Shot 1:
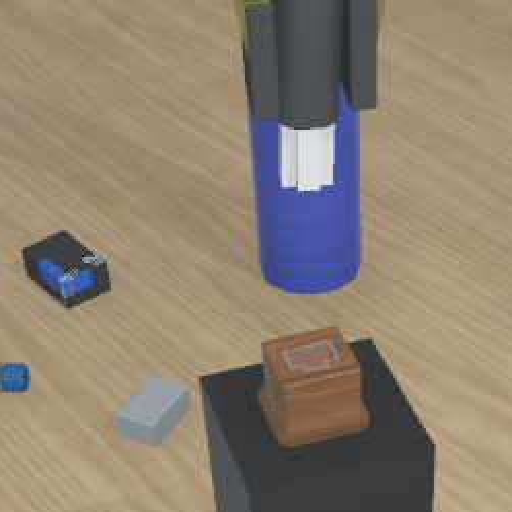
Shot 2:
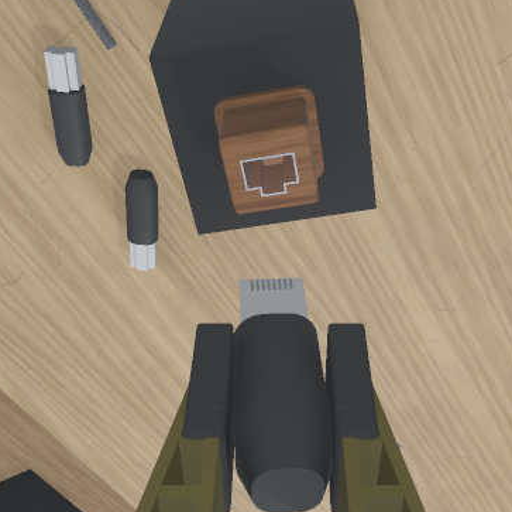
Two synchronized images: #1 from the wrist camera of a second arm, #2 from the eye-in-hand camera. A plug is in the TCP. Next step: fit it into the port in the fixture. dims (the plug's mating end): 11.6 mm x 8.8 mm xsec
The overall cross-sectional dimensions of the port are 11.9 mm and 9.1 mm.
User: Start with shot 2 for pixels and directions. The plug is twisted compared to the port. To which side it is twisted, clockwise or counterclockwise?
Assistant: Clockwise

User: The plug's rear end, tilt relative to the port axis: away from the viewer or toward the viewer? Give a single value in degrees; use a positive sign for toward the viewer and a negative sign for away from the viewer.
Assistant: +2

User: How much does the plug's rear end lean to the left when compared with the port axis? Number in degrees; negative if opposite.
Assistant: -3

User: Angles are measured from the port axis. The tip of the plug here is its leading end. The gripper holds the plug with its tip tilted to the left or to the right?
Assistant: The tip is tilted to the left.
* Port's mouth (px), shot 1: (310, 355)
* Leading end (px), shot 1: (305, 180)
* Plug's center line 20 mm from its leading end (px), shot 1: (306, 93)
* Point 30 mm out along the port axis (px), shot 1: (305, 252)
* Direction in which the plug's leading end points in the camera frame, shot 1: [-0.01, 0.71, 0.71]
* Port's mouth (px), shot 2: (269, 171)
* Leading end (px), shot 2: (271, 292)
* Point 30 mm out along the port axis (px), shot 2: (268, 240)
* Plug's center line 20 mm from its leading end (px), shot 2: (276, 361)
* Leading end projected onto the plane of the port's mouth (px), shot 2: (273, 170)
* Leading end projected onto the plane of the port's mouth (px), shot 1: (313, 353)

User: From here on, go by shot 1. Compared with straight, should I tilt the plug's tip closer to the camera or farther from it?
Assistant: Farther from the camera.

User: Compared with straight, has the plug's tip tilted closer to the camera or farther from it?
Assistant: Closer to the camera.
